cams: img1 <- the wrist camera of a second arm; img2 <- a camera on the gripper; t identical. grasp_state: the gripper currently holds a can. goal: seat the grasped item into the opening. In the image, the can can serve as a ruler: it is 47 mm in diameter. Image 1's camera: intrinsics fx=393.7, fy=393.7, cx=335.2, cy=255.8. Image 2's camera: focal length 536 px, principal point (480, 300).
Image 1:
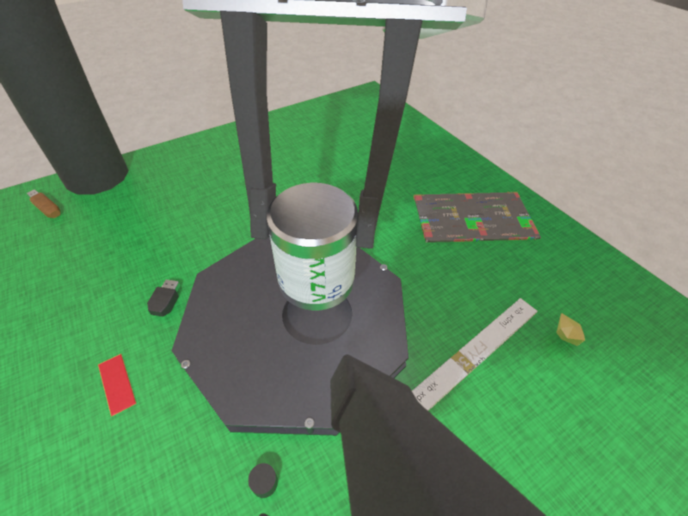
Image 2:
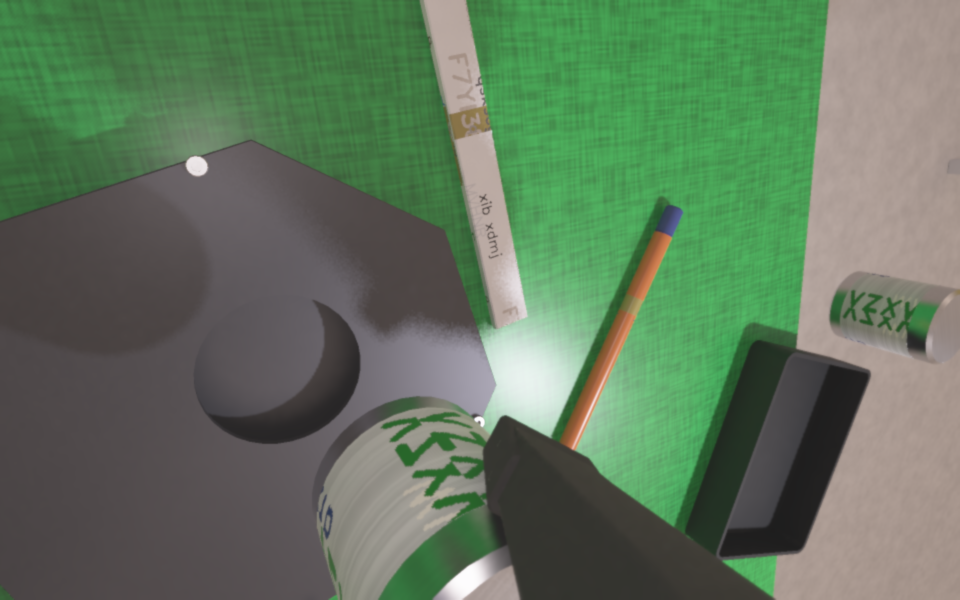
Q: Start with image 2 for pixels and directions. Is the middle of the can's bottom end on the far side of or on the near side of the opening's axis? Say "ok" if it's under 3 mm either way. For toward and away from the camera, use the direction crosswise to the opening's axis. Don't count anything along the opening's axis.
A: Far side
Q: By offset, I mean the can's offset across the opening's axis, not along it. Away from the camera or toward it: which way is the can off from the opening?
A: away
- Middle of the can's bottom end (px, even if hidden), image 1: (316, 280)
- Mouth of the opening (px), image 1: (317, 313)
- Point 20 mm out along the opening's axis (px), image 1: (316, 298)
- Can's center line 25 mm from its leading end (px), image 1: (315, 254)
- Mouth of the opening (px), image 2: (282, 371)
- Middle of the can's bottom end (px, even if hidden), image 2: (403, 477)
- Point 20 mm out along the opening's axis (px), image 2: (290, 393)
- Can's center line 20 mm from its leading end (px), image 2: (431, 523)
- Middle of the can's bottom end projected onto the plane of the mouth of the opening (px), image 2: (342, 377)
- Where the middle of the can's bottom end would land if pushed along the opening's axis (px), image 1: (319, 337)
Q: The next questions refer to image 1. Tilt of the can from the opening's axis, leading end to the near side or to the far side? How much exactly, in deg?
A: 0°
